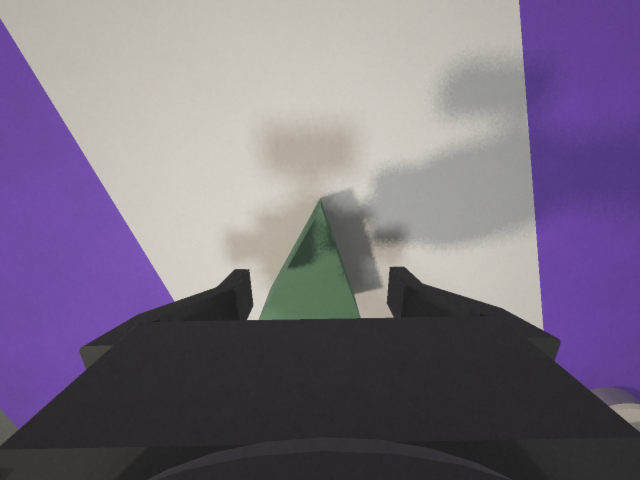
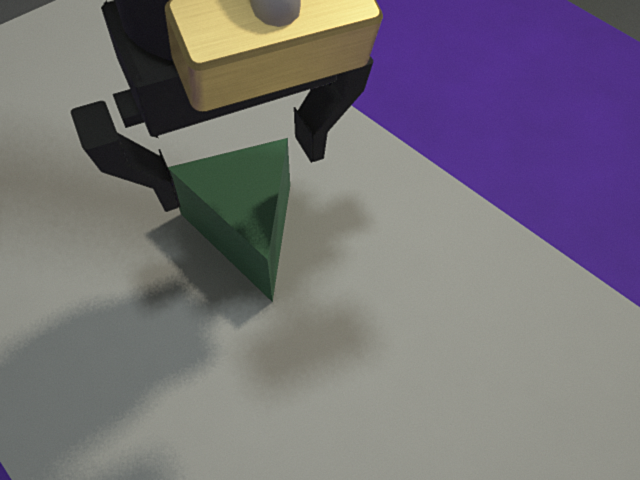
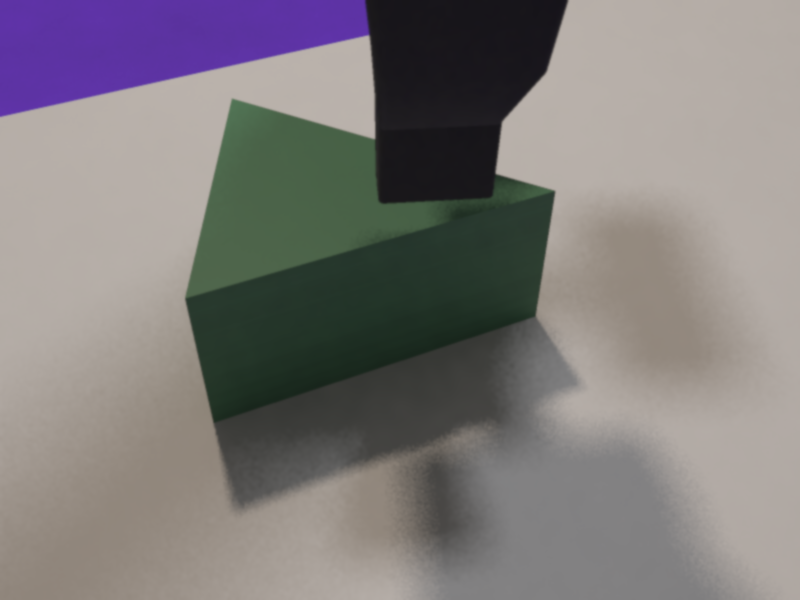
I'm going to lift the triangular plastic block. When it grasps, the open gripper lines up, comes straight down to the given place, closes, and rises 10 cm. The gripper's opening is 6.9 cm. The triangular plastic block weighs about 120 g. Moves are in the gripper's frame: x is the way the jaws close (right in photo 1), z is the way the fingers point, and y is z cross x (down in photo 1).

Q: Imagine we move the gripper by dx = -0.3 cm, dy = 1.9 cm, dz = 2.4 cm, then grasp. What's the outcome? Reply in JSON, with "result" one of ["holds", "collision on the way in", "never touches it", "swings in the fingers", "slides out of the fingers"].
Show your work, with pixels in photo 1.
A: Open fingertips: [260, 295] and [370, 294]
Their height above the table: 5.3 cm
Way in: clear.
Between the pads: nothing. They close 1.0 cm short of it.
Answer: {"result": "never touches it"}

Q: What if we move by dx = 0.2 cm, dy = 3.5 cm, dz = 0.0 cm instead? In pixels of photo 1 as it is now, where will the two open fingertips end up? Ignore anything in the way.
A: [261, 344] and [386, 342]

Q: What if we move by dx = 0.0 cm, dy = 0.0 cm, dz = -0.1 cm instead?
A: [251, 287] and [388, 285]

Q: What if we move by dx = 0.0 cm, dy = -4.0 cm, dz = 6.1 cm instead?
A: [268, 193] and [367, 191]
